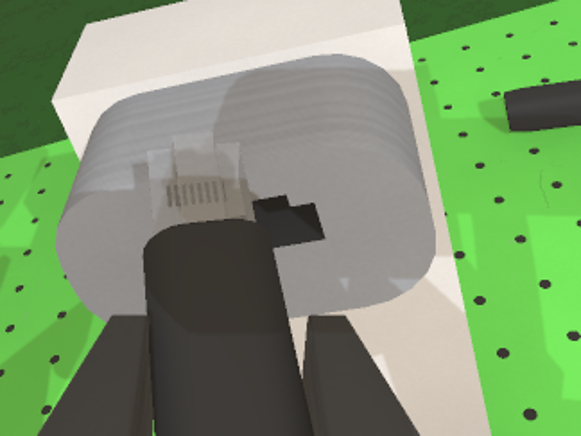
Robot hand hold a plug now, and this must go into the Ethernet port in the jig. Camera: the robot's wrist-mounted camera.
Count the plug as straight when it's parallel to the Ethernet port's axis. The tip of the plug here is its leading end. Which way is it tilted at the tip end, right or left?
left
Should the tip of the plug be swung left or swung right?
It should be swung right.
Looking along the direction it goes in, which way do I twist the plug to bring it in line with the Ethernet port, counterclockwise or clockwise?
Twist it 16° counterclockwise.
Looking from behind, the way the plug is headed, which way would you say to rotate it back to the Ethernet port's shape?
Counterclockwise.
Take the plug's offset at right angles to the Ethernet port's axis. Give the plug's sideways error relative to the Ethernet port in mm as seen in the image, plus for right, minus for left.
-11.9 mm
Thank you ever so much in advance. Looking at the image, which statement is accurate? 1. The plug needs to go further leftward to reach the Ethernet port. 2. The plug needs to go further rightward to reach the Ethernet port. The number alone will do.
2
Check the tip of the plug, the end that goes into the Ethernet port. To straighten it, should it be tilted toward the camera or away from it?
Away from it
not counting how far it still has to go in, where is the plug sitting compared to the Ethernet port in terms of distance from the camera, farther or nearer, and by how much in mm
nearer, 12.1 mm
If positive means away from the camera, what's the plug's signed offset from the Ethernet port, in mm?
-12.1 mm
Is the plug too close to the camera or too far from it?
Too close
